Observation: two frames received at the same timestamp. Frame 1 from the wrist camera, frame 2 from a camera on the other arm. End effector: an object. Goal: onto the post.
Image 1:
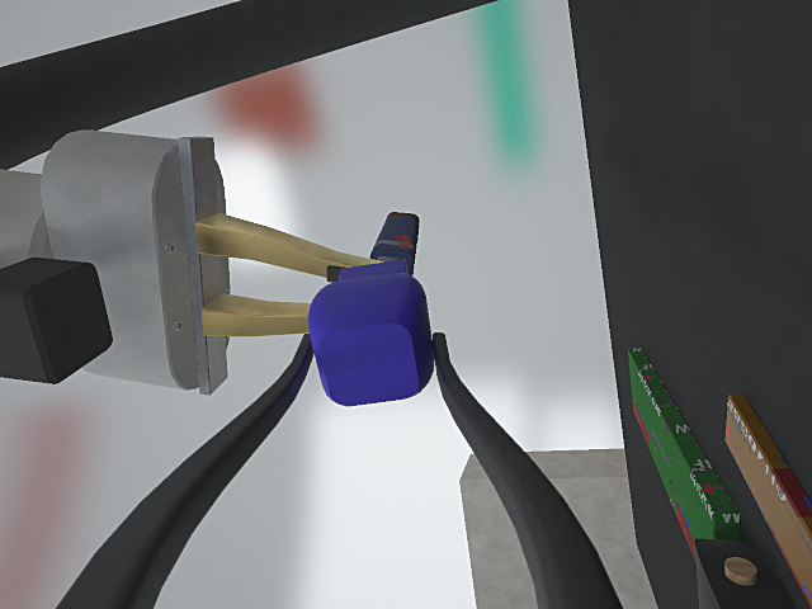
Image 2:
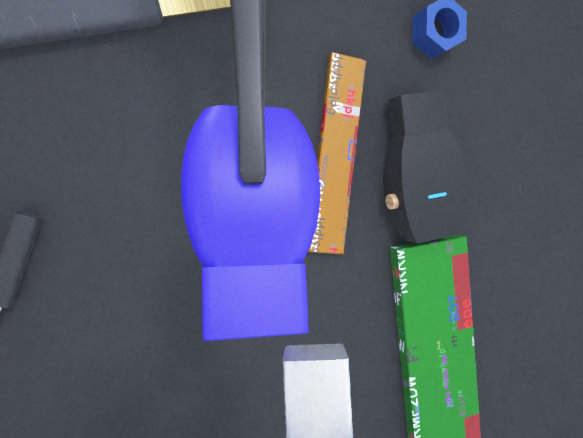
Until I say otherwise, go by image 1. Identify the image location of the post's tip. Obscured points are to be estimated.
(376, 325)
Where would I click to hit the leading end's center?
(378, 294)
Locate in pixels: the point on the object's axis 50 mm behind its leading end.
(369, 363)
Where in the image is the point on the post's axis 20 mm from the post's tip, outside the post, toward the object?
(369, 350)
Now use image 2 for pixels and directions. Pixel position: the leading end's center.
(252, 330)
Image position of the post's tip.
(314, 351)
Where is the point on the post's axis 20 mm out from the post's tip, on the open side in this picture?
(310, 266)
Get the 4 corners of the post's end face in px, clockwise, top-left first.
(285, 345), (342, 343), (349, 359), (282, 361)
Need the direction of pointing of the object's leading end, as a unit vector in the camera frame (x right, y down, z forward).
[0.04, 0.99, -0.15]
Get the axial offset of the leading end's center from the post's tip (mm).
5.4 mm
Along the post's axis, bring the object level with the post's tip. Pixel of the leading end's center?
(253, 353)
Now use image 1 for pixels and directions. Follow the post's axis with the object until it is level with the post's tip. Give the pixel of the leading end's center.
(380, 289)
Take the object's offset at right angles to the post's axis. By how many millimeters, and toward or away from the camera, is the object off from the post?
14.4 mm toward the camera.
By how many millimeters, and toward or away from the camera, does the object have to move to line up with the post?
14.4 mm away from the camera.
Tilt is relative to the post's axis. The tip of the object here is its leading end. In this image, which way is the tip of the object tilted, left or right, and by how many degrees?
Left, 3 degrees
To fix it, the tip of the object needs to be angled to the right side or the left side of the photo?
It needs to be angled to the right side.
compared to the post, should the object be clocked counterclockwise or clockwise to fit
clockwise
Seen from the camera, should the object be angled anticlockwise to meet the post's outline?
No
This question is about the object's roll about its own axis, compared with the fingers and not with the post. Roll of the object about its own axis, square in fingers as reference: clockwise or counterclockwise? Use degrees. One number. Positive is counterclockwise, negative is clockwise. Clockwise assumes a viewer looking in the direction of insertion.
8
